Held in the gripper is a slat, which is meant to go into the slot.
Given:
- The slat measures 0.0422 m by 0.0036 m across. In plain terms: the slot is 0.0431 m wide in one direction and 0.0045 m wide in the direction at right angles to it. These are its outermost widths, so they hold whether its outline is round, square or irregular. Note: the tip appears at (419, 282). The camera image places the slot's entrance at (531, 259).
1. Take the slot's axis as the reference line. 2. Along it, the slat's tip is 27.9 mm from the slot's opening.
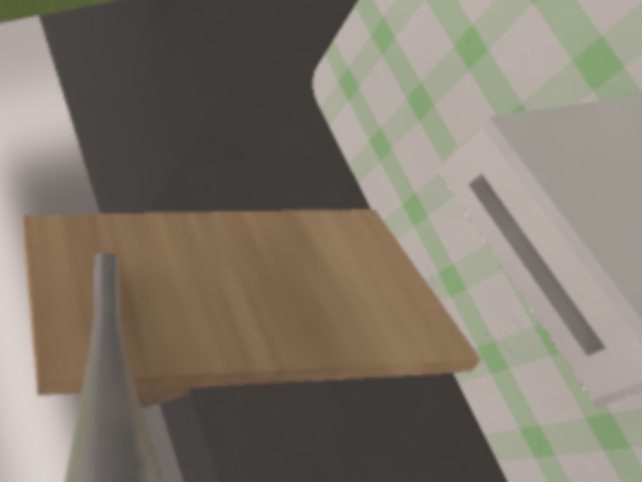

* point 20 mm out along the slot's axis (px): (459, 276)
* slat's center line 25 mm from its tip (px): (303, 285)
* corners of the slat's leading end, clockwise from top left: (376, 209), (482, 359), (472, 371), (370, 221)
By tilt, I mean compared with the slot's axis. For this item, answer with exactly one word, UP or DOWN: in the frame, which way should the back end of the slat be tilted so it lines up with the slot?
DOWN
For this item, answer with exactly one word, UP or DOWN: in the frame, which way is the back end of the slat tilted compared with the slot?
UP
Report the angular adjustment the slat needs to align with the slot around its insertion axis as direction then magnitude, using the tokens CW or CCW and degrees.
CW 17
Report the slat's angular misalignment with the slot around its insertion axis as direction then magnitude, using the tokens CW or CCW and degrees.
CCW 17
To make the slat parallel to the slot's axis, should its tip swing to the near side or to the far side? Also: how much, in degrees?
7° to the far side
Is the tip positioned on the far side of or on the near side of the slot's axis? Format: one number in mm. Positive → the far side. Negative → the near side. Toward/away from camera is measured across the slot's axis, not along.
2
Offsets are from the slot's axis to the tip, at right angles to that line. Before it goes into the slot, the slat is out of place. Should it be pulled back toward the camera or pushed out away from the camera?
Pulled back
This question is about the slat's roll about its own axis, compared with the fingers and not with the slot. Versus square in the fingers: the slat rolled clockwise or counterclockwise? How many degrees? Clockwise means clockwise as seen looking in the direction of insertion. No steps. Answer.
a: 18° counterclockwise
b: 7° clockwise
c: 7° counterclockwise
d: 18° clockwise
b
